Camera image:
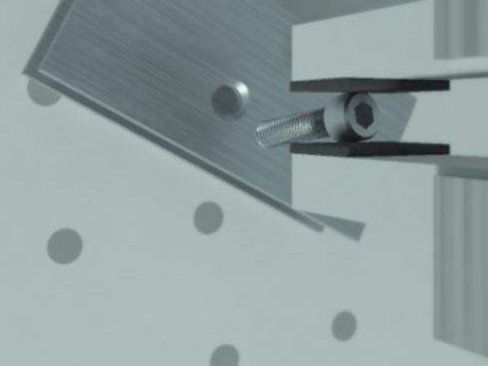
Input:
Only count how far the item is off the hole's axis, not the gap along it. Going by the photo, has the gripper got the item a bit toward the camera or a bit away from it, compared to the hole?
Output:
A bit away from the camera, 2.3 mm.
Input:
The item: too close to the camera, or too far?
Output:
Too far
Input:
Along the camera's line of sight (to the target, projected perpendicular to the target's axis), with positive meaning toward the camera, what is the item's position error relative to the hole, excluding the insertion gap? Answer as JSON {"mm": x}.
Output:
{"mm": -2.3}
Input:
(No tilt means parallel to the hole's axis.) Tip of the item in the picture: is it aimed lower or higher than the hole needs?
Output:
lower
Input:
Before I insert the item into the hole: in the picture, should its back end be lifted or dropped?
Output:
Dropped
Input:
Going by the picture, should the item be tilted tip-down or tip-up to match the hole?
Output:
tip-up
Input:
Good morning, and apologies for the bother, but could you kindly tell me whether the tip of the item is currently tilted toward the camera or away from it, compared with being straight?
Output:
Toward
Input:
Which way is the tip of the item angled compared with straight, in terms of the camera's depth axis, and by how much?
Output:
Toward the camera, 9°
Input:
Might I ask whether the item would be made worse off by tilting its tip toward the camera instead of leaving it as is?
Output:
Yes
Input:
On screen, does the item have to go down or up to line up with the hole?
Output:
Up
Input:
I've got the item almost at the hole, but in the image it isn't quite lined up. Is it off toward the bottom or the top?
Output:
bottom
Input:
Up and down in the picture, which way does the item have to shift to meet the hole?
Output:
Up
